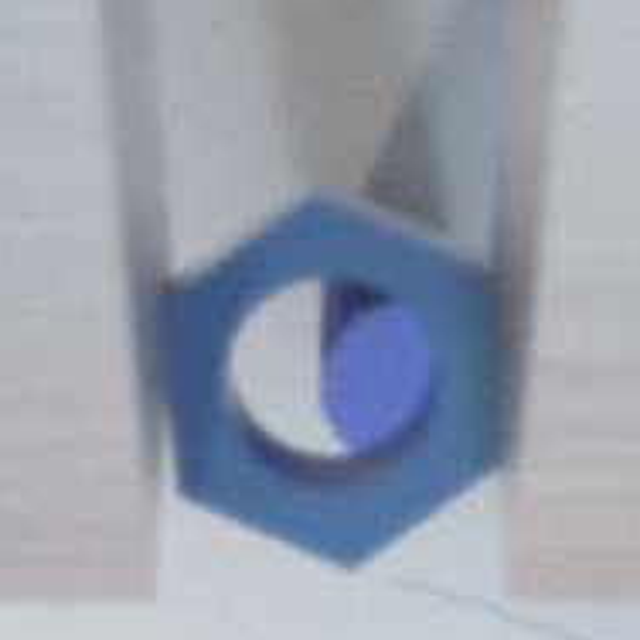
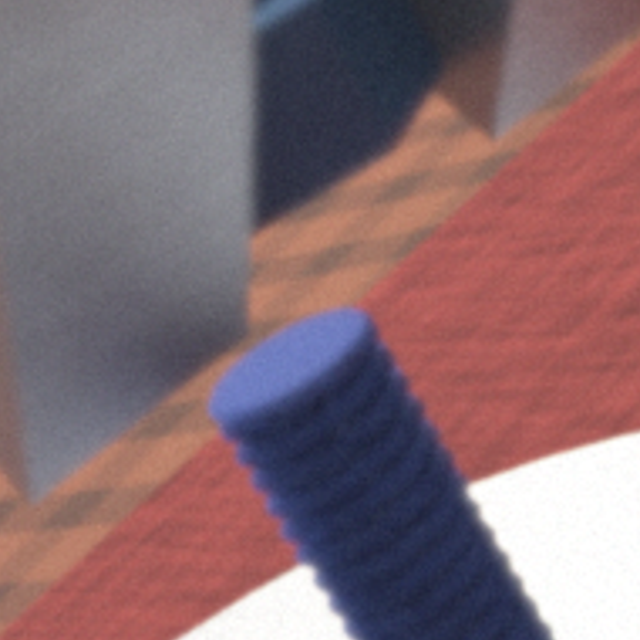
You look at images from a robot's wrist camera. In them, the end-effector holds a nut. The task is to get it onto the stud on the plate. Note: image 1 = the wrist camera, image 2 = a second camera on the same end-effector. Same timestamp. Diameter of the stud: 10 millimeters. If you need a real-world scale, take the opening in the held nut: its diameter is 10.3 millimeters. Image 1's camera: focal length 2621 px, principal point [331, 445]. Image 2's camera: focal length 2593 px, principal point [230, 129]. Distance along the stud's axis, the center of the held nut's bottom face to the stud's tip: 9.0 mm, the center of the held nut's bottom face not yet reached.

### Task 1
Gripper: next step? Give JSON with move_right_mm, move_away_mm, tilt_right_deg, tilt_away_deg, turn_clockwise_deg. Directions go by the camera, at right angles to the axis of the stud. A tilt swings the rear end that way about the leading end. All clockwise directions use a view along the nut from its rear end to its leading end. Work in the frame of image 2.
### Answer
{"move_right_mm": -5.1, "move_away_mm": 1.2, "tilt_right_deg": 0, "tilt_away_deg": 0, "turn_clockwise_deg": 0}
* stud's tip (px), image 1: [408, 385]
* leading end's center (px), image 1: [331, 355]
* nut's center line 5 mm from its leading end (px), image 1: [331, 372]
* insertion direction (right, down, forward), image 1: [0.00, -0.20, 0.98]
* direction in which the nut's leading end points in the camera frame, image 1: [0.00, -0.20, 0.98]
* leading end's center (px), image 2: [290, 165]
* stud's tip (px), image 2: [287, 359]
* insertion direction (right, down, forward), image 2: [0.49, 0.84, 0.23]
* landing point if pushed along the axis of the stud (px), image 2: [377, 314]
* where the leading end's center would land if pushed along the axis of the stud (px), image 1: [331, 328]
